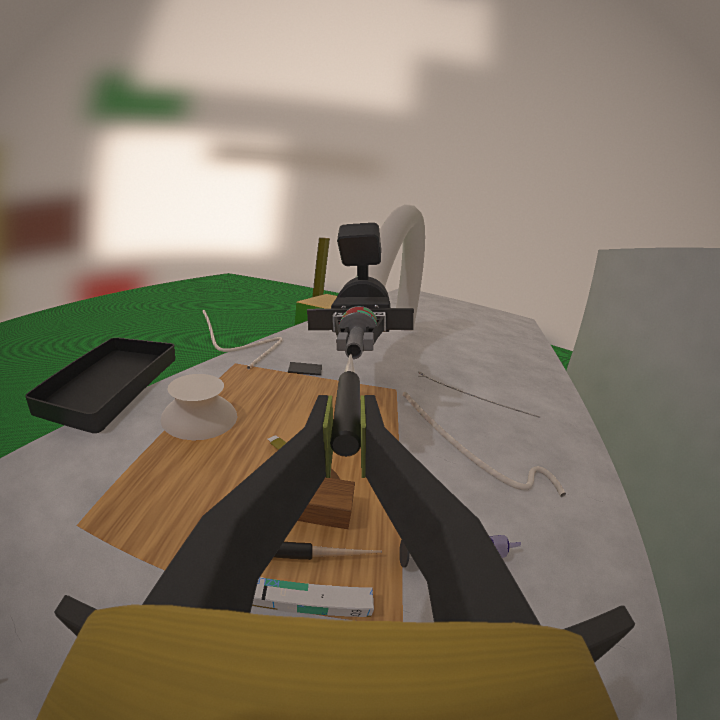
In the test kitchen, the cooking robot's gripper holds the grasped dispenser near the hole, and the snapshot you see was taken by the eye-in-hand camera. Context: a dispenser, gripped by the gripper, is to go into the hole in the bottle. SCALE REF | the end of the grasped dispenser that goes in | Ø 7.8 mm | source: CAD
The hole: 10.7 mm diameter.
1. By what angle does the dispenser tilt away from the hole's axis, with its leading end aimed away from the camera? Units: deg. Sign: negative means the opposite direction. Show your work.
If it were straight, the dispenser would be seen about 20° from end-on
It's seen about 17° from end-on
Its tail end leans 20 - 17 = 3° toward the camera, so its leading end points away from the camera
Answer: 3
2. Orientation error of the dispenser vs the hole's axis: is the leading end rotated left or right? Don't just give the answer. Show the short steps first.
Leading end at [350, 355]
50 mm back along its center line: [349, 383]
If it were straight, that would be at [343, 386]
The difference has a component of 4.6 px right
At about 1.88 px/mm, that's 4.6 / 1.88 = 2.4 mm
Its tail end leans asin(2.4 / 50) = 3° that way, so its leading end points left
Answer: Left
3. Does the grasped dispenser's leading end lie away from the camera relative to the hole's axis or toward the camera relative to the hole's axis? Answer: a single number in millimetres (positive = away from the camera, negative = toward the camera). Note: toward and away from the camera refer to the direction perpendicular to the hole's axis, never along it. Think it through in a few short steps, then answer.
Leading end at [350, 355], hole at [353, 351]
Gap along the axis ≈ 25.8 mm
Pushed straight in, it lands at [353, 344]
Its miss has a component of 6.8 px toward the camera
Scale that way ≈ 1.26 px/mm
Offset = 6.8 / 1.26 = 5.4 mm
Answer: -5.4
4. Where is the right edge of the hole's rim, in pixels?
[360, 352]
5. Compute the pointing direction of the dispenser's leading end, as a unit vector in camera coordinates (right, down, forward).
[-0.01, -0.31, 0.95]
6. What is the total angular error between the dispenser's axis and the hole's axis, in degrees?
4°
